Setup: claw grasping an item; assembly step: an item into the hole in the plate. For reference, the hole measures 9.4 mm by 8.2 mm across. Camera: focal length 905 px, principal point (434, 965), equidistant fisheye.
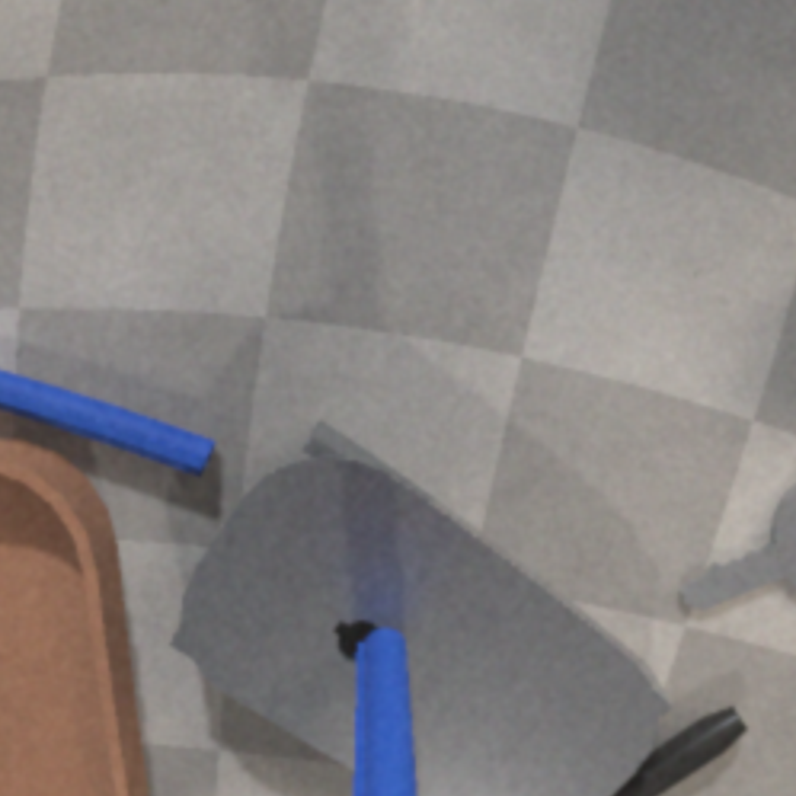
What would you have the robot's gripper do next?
Swing the item's back end 3 degrees to the near side, pivoting on its tip. Twist it 35 degrees clockwise, as seen from its back end. Move the item 4.1 mm left. Then push it straight in.

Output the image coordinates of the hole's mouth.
(361, 642)

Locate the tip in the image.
(385, 646)

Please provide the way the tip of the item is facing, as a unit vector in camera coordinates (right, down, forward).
[-0.06, -0.72, 0.69]

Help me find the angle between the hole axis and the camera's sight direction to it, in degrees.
23 degrees

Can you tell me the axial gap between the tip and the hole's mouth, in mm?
2.1 mm

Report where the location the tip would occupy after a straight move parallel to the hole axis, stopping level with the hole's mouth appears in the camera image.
(385, 642)
